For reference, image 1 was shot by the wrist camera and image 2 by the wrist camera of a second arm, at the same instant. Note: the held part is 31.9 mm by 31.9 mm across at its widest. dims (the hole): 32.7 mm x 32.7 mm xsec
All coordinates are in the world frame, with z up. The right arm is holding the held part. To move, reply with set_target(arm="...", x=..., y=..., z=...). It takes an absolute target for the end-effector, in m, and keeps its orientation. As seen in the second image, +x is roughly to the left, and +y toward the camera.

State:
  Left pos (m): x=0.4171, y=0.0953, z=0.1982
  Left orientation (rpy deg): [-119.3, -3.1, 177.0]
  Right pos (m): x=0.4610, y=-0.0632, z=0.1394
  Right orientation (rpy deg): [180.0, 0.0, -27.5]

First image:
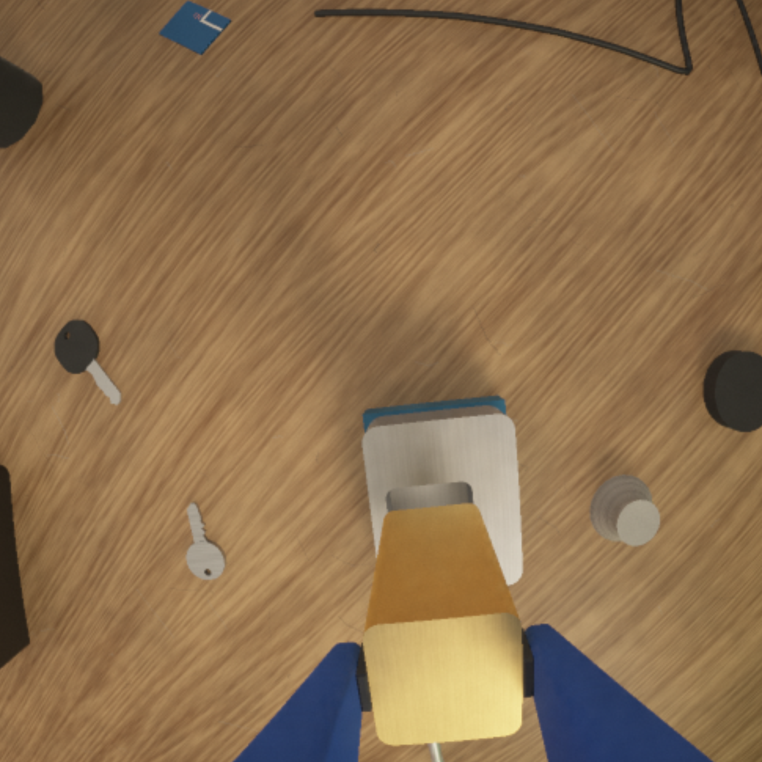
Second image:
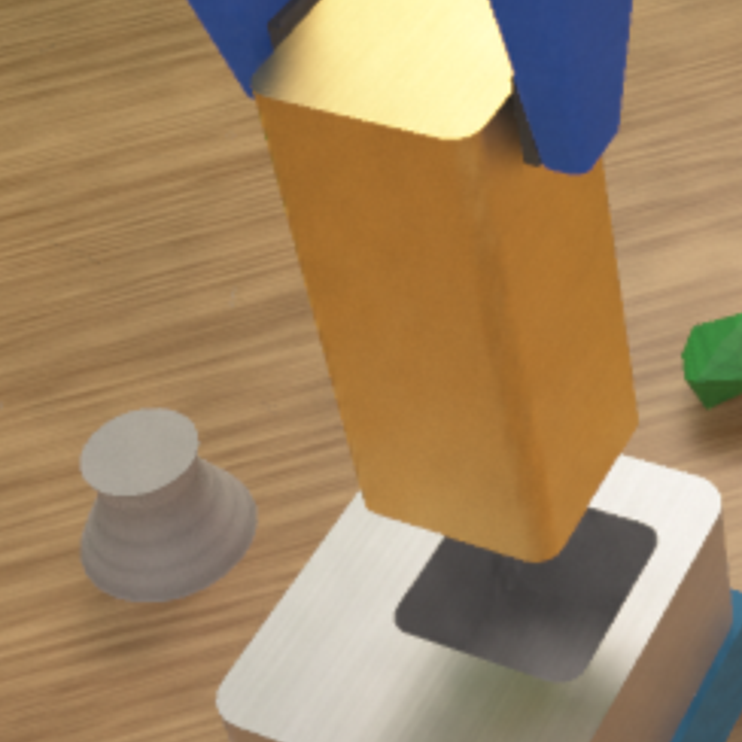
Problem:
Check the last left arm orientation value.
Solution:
[-119.3, -3.1, 177.0]
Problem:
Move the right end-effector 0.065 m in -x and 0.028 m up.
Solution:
set_target(arm="right", x=0.3960, y=-0.0632, z=0.1674)
